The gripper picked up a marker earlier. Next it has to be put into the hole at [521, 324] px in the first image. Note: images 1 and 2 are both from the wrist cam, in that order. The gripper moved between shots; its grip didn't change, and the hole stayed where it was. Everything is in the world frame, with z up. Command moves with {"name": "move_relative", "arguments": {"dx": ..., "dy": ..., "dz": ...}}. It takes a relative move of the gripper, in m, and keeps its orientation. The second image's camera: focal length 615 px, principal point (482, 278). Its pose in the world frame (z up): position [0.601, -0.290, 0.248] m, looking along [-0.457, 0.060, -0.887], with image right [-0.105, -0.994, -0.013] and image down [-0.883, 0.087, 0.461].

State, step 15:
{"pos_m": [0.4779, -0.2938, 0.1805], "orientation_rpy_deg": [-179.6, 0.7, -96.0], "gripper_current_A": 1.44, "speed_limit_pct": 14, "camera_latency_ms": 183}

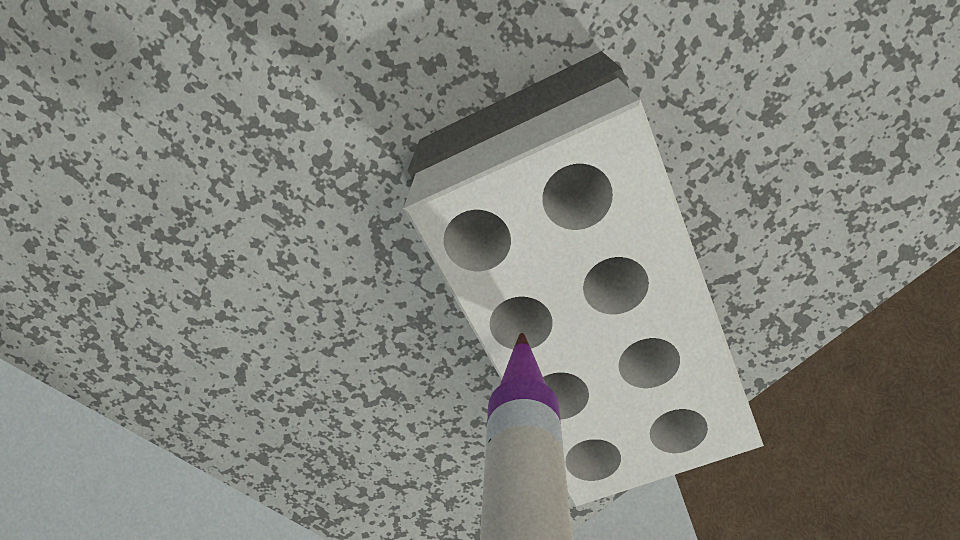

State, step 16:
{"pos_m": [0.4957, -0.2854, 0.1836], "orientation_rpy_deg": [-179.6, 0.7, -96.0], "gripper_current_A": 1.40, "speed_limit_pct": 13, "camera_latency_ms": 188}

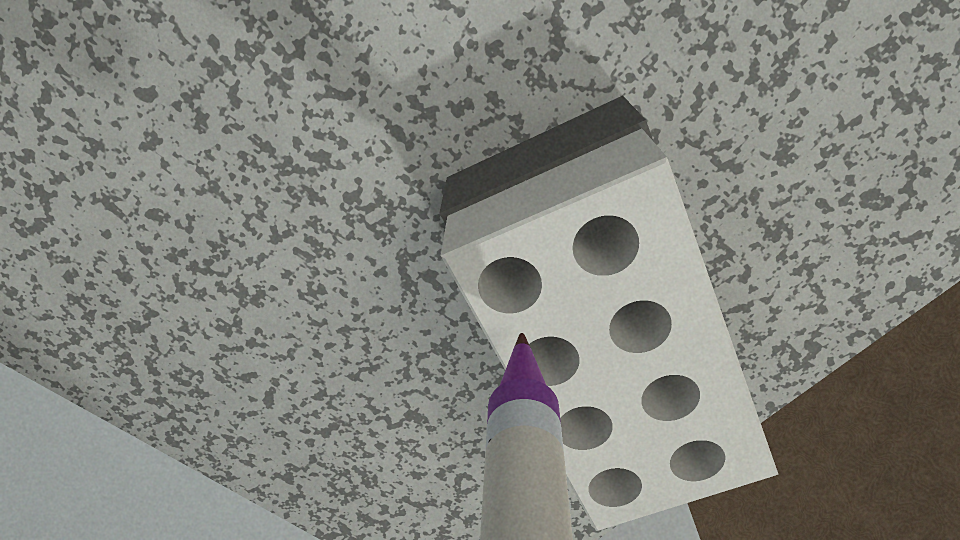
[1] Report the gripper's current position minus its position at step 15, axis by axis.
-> [0.0178, 0.0084, 0.0031]

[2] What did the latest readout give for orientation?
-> [-179.6, 0.7, -96.0]

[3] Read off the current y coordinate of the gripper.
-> -0.2854 m
